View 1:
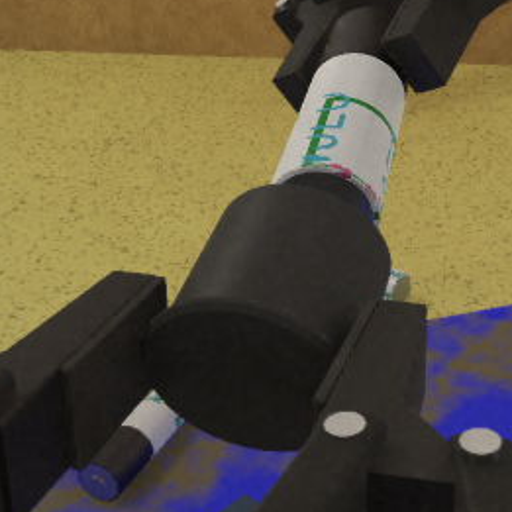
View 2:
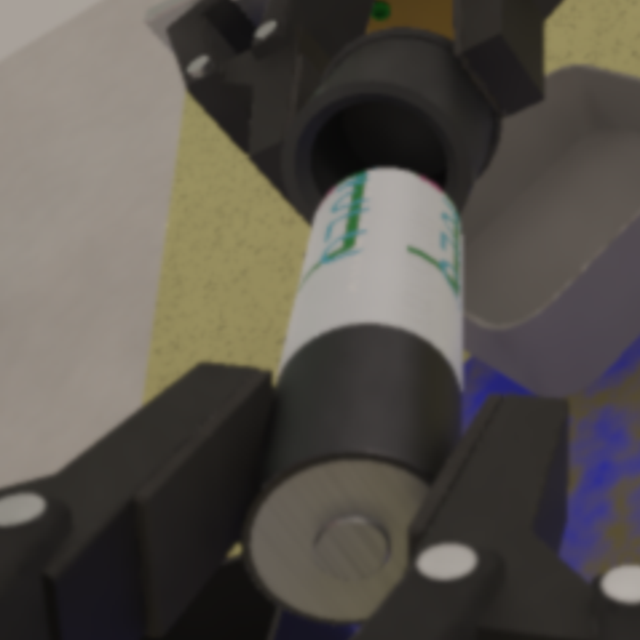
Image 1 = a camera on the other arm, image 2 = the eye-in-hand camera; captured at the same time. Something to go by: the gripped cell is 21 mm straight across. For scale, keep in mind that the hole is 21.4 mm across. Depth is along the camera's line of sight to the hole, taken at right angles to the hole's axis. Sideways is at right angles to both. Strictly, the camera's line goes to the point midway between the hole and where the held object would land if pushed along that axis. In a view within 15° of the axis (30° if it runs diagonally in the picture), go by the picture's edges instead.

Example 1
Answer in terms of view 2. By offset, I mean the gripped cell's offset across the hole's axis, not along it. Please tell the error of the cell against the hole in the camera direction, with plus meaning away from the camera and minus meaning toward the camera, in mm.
+1.2 mm
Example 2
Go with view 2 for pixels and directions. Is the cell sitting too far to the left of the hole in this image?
No
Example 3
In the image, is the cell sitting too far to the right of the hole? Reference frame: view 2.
Yes
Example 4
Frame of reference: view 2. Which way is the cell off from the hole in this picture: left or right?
right
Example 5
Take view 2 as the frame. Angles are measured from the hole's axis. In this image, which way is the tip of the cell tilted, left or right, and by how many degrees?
Left, 8.6 degrees
